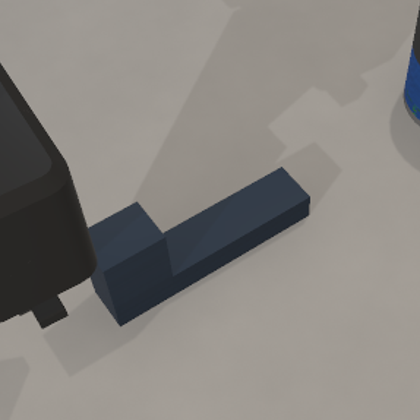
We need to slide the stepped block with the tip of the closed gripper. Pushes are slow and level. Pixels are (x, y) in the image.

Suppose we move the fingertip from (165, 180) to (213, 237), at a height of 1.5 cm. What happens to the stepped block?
It slides, and turns clockwise by about 25° (seen from above).
